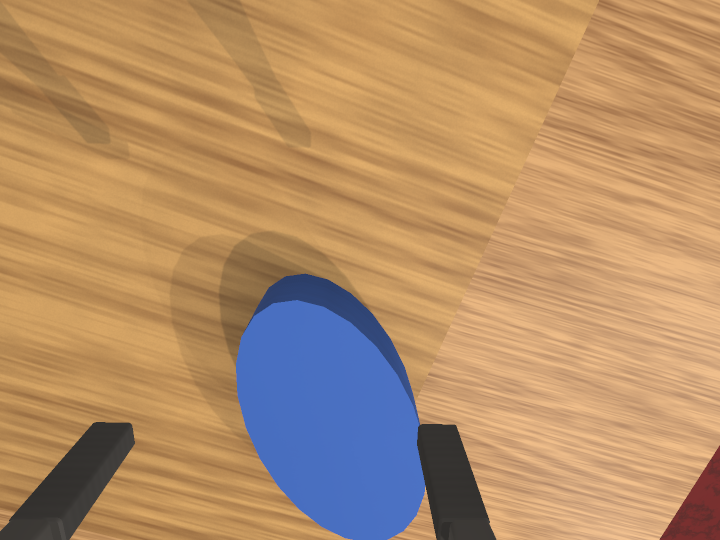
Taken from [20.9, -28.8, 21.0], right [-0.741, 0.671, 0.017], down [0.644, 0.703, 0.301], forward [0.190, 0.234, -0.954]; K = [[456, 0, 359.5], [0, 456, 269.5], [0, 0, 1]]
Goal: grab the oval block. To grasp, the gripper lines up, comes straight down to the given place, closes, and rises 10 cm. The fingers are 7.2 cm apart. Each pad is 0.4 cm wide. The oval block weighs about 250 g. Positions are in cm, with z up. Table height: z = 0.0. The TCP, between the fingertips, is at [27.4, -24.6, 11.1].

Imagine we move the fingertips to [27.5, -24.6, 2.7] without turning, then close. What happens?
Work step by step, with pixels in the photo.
Open fingertips: [222, 308] and [388, 310]
Their height above the table: 2.7 cm
Way in: clear.
The fingers overlap it by 0.8 cm from their tips.
They meet a corner or a slope.
That's too steep for friction to hold.
Answer: It slips out as the fingers close.

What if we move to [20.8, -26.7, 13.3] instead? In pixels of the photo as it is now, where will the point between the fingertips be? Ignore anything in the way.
[440, 219]
